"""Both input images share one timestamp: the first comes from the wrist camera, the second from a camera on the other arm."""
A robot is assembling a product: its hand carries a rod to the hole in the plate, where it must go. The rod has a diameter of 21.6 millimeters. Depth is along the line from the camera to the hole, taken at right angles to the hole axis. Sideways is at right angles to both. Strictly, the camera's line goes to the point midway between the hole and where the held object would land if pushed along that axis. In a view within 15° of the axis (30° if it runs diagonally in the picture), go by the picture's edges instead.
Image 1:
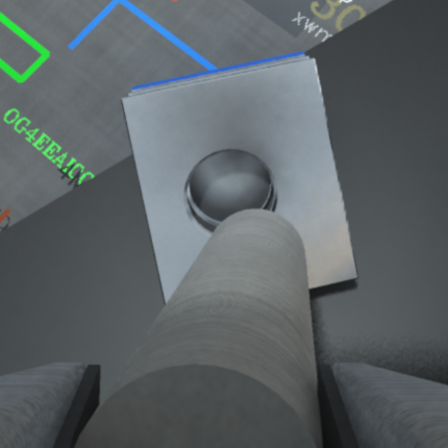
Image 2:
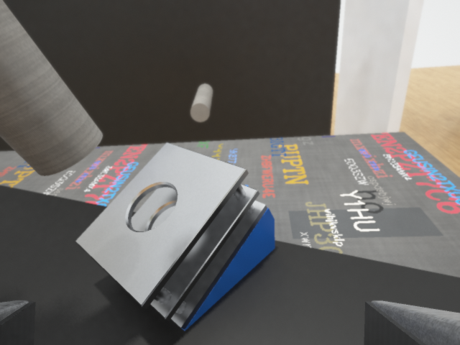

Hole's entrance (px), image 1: (230, 195)
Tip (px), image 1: (255, 259)
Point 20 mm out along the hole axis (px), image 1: (231, 213)
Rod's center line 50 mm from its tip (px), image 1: (239, 321)
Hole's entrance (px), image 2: (151, 205)
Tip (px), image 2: (70, 151)
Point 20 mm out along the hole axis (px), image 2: (120, 176)
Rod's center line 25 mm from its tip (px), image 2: (5, 76)
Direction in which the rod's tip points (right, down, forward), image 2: [0.33, 0.72, 0.61]
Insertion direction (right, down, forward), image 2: [0.36, 0.61, 0.71]
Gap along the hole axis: 41 mm
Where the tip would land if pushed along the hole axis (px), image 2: (146, 219)
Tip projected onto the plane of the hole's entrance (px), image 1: (249, 213)
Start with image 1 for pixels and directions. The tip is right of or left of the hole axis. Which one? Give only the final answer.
Right
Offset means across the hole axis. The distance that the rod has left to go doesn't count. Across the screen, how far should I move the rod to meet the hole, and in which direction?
5 mm to the left
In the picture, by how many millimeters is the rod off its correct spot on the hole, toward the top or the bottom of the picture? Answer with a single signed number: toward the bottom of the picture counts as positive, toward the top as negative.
+5 mm
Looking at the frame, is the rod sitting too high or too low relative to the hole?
Too low
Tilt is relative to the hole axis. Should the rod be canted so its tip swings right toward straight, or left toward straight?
Left
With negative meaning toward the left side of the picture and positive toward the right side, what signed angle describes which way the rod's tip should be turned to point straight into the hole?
-5.1°
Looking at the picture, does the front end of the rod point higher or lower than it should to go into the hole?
lower
